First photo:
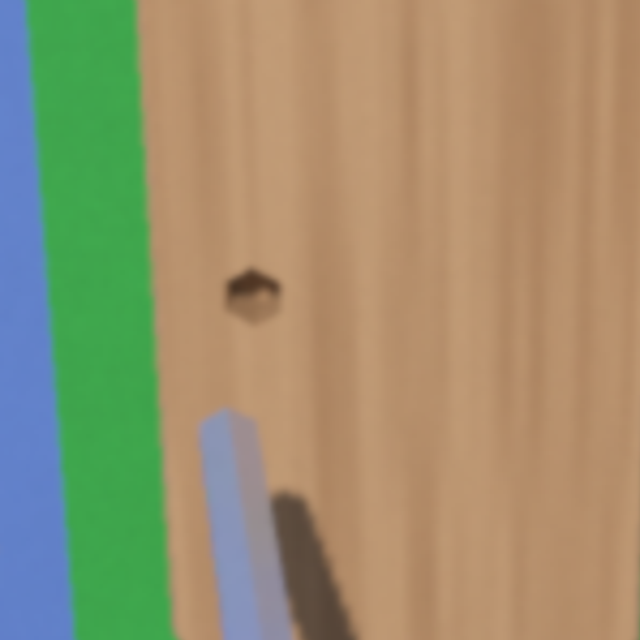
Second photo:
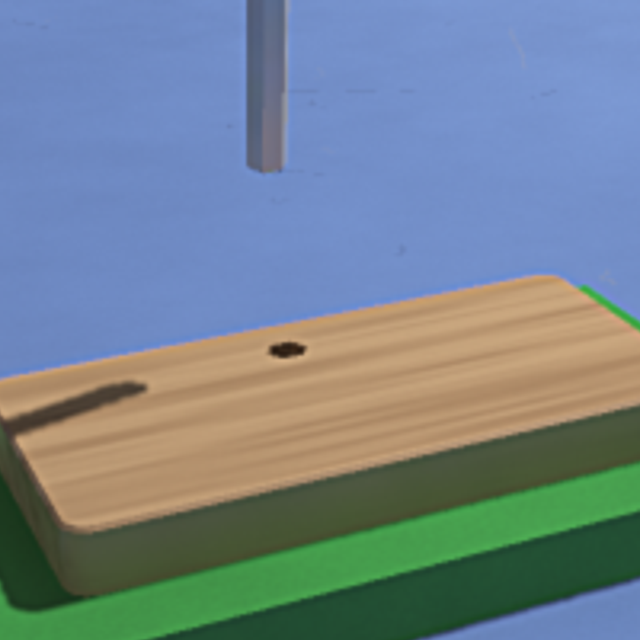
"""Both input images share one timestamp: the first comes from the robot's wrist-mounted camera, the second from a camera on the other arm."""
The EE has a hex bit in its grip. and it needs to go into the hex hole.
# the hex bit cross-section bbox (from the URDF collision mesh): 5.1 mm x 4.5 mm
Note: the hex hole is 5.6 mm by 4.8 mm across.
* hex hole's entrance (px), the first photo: (253,297)
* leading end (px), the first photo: (228,435)
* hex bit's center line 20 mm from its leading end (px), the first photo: (244,550)
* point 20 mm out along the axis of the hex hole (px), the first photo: (225,391)
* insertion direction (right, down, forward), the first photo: [0.04, -0.47, 0.88]
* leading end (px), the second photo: (266,165)
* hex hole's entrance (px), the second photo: (286,350)
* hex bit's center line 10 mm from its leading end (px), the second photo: (267,91)
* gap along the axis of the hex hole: 25.0 mm
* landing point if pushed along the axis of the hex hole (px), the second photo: (277,354)
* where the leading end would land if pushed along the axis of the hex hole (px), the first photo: (262,313)
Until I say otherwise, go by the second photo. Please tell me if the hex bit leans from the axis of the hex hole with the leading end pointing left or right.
left
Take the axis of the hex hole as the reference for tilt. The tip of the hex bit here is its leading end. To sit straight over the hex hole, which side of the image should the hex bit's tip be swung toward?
Right
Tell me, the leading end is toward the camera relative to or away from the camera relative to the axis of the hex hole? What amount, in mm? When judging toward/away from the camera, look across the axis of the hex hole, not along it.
1.2 mm toward
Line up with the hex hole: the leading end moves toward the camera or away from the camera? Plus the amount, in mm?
1.2 mm away
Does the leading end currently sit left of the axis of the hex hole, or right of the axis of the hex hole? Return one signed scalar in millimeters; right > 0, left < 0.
-1.2
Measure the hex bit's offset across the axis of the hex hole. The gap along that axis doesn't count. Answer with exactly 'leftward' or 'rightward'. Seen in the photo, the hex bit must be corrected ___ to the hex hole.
rightward
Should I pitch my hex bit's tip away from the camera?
No.
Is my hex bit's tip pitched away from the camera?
Yes.
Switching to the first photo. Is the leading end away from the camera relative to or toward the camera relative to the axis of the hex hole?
away
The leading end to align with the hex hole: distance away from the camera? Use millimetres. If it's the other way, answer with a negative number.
-1.2
